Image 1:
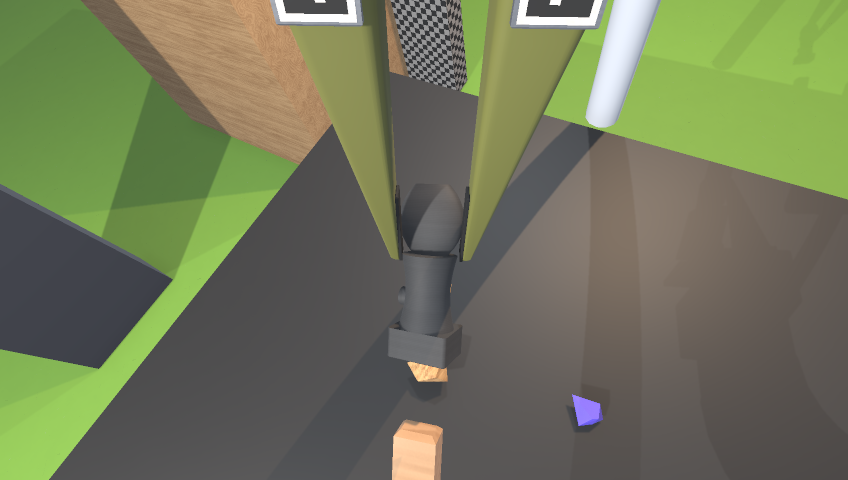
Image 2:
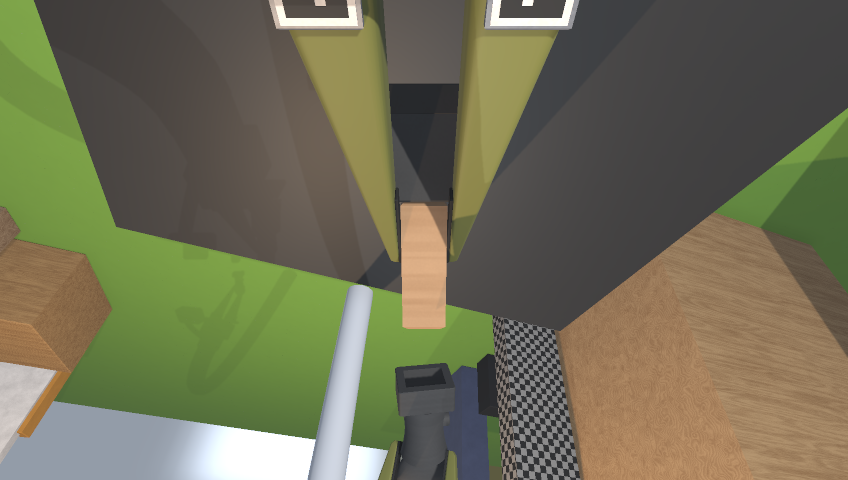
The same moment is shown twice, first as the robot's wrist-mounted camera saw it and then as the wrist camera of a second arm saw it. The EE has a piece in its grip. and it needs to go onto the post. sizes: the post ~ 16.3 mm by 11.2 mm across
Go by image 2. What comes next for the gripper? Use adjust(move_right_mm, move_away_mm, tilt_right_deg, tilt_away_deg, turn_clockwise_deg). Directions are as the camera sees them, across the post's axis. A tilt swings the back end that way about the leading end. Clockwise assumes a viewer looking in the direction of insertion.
adjust(-0.1, -4.1, 0, 0, -8)

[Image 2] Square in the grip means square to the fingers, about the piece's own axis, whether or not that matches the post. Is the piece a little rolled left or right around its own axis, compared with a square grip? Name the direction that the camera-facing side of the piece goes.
Right
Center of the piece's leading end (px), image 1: (424, 354)
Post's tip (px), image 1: (419, 427)
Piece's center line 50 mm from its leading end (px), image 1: (430, 224)
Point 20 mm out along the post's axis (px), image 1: (421, 377)
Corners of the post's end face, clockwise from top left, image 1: (406, 419), (437, 425), (432, 435), (400, 429)
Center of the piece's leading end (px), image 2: (424, 377)
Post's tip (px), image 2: (424, 324)
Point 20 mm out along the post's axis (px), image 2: (424, 368)
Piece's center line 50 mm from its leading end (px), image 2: (424, 469)
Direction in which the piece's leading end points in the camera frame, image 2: [0.00, -0.96, -0.29]
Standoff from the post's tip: 27.2 mm
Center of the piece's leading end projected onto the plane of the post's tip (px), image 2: (424, 319)
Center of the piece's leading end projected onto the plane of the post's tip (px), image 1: (421, 421)

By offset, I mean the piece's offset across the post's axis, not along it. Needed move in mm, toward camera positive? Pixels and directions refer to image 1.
3.9 mm

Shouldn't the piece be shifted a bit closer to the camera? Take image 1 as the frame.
Yes

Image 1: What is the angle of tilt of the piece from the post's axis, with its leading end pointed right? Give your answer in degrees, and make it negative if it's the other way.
0
